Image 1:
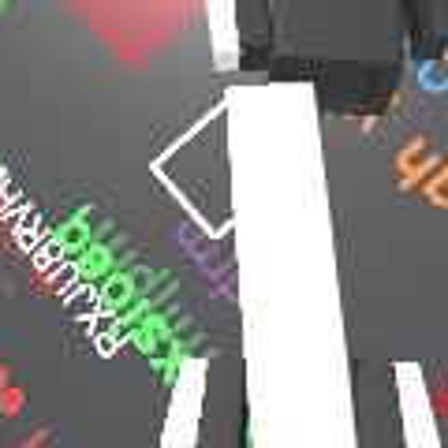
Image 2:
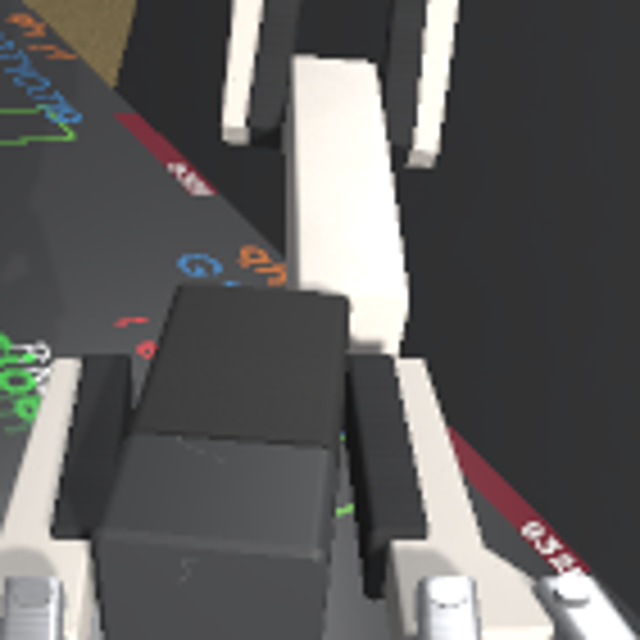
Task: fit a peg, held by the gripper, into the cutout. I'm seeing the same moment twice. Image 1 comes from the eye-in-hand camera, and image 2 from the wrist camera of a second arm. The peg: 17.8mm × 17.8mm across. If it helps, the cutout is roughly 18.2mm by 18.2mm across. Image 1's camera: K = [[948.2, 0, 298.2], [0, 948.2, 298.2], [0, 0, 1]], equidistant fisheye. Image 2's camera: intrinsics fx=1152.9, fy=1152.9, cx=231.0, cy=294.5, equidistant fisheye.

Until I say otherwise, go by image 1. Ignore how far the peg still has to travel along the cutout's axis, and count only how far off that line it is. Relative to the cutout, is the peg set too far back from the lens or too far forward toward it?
Too far forward toward the lens, 2.8 mm.

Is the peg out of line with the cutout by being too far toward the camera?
Yes

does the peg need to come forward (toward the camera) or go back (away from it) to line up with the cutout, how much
back, 2.8 mm

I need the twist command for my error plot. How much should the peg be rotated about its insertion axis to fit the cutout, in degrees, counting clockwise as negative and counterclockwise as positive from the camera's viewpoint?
-5°

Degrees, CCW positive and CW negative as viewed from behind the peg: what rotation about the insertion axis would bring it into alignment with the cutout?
-5°

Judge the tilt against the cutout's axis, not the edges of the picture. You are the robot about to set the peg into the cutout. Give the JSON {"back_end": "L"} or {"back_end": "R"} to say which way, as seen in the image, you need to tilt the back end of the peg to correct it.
{"back_end": "L"}

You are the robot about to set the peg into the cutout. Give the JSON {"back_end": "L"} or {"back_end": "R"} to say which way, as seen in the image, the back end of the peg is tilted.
{"back_end": "R"}

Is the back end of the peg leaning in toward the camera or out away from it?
toward

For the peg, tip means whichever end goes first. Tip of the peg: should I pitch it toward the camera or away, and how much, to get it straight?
Toward, 10°

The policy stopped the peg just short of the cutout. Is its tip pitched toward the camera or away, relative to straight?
Its tip is pitched away from the camera.

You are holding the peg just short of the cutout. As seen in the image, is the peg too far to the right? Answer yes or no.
No

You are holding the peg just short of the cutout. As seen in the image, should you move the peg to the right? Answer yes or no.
Yes

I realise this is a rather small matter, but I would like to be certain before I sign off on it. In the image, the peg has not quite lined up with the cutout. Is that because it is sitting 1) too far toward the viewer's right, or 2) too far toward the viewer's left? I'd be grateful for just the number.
2
